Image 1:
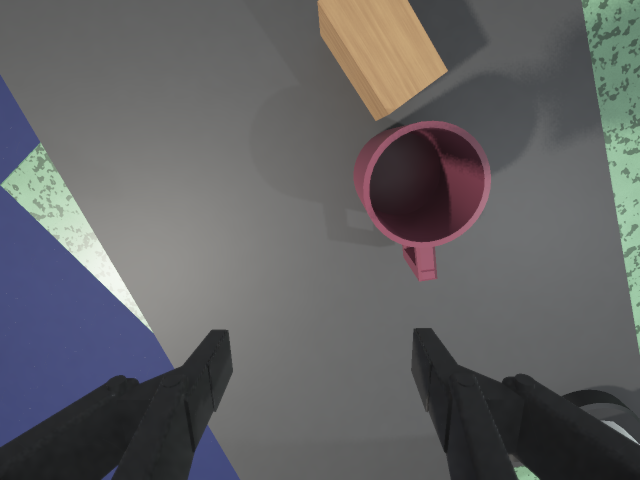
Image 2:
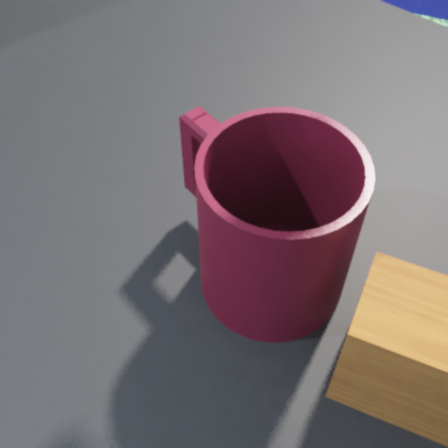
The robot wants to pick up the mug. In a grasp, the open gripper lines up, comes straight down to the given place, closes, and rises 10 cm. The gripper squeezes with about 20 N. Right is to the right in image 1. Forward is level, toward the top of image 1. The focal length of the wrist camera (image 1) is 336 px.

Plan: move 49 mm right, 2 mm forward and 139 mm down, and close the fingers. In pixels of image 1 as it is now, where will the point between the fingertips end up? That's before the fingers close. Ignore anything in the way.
(390, 239)

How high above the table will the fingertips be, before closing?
33 mm

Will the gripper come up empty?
No.

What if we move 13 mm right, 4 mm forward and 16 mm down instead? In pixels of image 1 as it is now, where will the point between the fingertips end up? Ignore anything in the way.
(354, 318)

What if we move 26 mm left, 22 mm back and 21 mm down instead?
(263, 364)

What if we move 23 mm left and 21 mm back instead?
(260, 398)

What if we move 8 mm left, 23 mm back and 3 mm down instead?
(301, 397)
